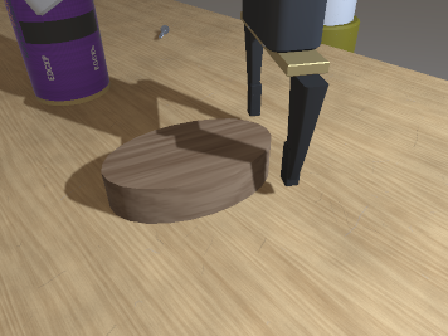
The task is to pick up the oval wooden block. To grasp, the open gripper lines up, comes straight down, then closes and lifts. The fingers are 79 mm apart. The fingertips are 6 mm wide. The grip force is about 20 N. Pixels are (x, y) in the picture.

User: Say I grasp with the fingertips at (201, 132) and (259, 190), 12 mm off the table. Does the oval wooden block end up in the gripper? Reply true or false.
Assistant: true
